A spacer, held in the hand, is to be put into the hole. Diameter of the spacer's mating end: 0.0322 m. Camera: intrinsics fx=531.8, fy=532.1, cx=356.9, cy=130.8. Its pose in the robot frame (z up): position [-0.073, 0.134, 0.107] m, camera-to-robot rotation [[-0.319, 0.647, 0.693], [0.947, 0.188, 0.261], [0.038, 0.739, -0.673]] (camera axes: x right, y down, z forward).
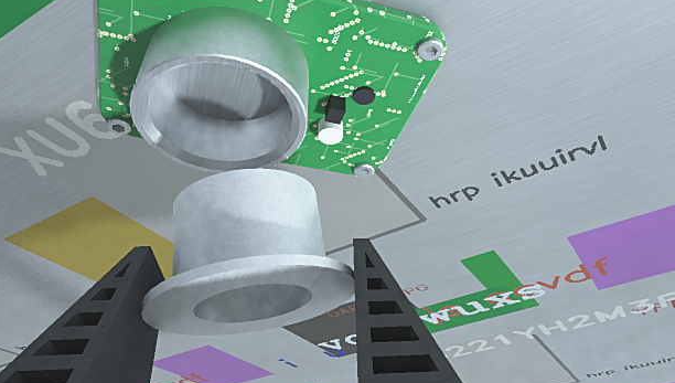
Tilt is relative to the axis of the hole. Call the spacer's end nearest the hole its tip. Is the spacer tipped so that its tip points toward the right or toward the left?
Its tip points toward the left.

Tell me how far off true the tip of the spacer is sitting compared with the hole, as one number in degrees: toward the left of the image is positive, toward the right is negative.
10.3°

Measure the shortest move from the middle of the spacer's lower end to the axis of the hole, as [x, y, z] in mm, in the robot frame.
[-10.6, -9.3, 0.0]

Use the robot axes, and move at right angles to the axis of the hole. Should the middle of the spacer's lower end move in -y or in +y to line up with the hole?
-y

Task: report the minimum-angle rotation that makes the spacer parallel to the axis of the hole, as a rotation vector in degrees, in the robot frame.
[11, -6, 0]

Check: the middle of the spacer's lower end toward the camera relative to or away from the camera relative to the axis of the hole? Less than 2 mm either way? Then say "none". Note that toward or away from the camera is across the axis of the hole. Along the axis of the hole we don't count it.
Away

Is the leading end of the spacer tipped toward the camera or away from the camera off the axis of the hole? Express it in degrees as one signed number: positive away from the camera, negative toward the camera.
-6.6
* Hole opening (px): x=220, y=122
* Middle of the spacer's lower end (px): x=246, y=204
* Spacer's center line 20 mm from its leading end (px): x=253, y=289
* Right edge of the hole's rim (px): x=290, y=132
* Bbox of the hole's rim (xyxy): [146, 68, 291, 166]
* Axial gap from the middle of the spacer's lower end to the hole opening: 14 mm
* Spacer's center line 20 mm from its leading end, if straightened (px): x=236, y=285
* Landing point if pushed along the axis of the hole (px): x=252, y=157
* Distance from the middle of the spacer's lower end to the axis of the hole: 14 mm
